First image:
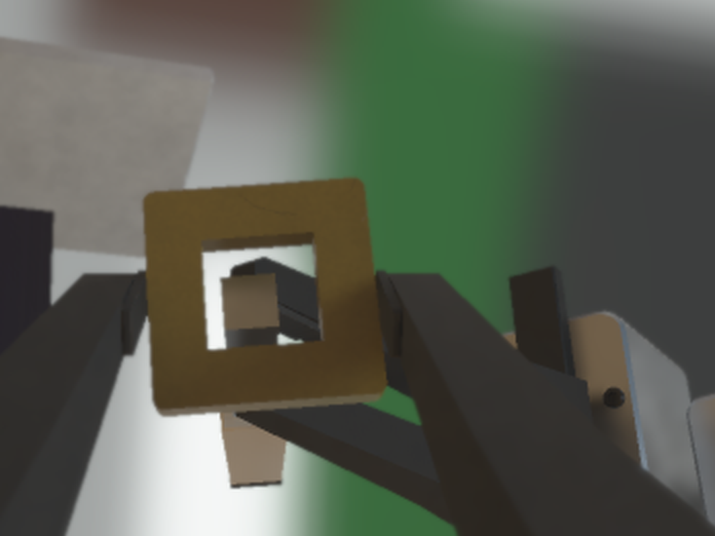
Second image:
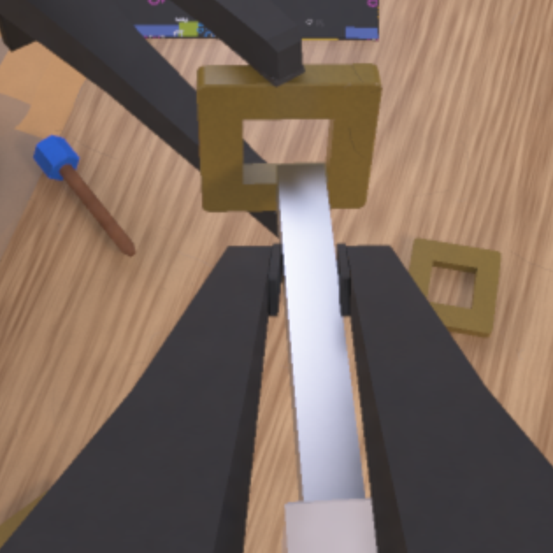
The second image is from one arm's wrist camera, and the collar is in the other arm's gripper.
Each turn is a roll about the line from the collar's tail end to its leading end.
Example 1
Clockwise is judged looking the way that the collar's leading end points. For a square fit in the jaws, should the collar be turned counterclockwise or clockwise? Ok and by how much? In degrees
Clockwise, 4 deg
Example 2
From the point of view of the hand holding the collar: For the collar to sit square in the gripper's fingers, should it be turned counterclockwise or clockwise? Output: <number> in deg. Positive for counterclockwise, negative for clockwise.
-4
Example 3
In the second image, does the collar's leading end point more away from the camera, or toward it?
Toward
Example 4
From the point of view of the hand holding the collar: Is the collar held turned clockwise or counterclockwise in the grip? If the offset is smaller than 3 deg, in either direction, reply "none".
Counterclockwise
